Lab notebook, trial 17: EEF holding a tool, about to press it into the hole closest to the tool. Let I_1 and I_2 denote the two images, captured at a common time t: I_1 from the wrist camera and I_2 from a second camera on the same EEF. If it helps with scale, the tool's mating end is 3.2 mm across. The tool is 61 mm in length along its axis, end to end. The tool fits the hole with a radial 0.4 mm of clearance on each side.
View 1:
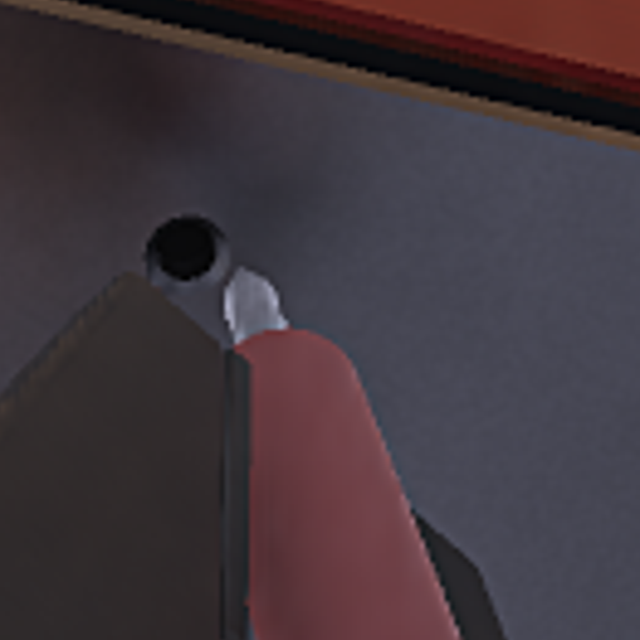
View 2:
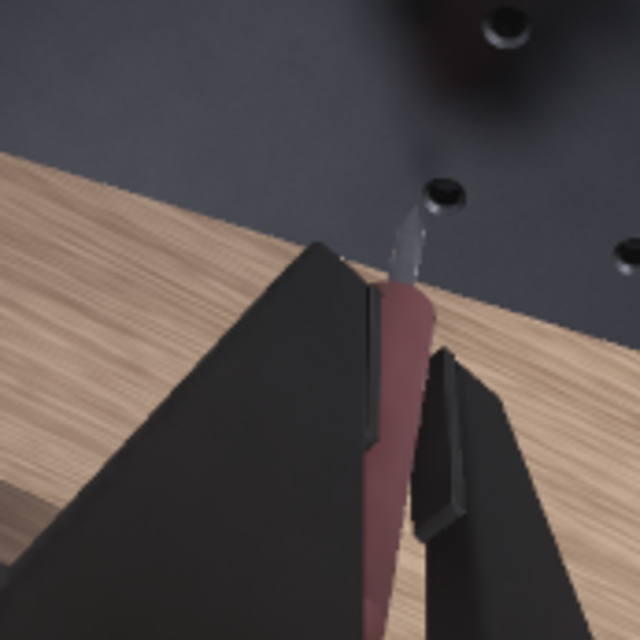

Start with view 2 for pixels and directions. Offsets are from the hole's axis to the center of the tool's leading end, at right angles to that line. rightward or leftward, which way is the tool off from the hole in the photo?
leftward
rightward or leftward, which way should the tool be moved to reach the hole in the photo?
rightward
